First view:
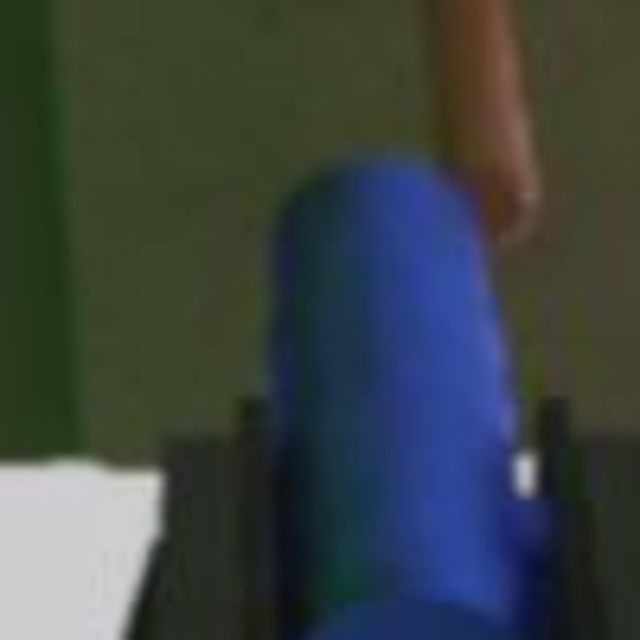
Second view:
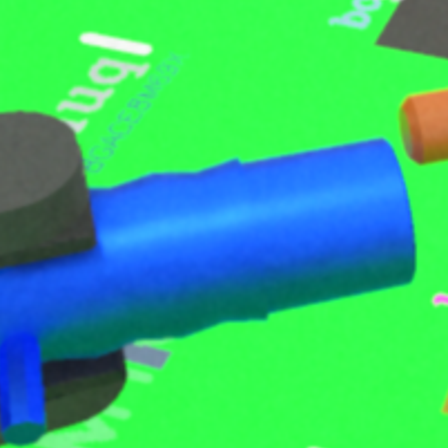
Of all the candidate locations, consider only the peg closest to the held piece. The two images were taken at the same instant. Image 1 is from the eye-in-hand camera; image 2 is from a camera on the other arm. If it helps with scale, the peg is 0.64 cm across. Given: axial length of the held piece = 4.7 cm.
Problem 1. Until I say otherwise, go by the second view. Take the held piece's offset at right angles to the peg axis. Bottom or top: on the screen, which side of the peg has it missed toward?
bottom
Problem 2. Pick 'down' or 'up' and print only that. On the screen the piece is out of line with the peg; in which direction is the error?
down
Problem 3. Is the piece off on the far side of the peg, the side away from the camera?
Yes
